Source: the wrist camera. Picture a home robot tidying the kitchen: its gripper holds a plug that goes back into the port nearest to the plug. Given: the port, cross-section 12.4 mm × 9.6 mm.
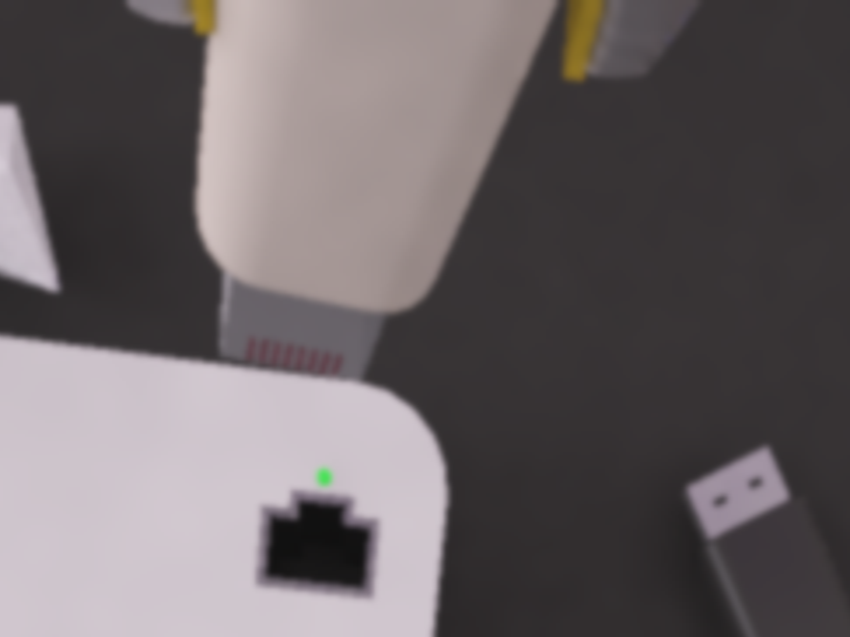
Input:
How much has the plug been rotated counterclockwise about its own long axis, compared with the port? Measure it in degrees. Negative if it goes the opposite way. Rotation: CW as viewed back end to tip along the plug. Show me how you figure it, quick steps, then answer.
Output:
Across its tip, its midline runs from (222, 314) to (361, 342)
Matched to the port, that would run from (222, 312) to (361, 344)
So it's rolled about 2° counterclockwise
So: 2
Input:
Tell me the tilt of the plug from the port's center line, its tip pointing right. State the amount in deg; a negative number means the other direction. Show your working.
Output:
Tip at (293, 329)
30 mm back along its center line: (362, 49)
If it were straight, that would be at (265, 43)
The difference has a component of 96.4 px right
At about 17.6 px/mm, that's 96.4 / 17.6 = 5.5 mm
Its back end leans asin(5.5 / 30) = 11° that way, so its tip points left
So: -11
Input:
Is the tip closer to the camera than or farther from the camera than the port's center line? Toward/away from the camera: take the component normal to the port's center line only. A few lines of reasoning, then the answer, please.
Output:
Tip at (293, 329), port at (317, 552)
Gap along the axis ≈ 44.3 mm
Pushed straight in, it lands at (312, 525)
Its miss has a component of 27.1 px farther from the camera
Scale that way ≈ 8.66 px/mm
Offset = 27.1 / 8.66 = 3.1 mm
So: farther
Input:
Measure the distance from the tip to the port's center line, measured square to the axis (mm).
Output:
3.2 mm
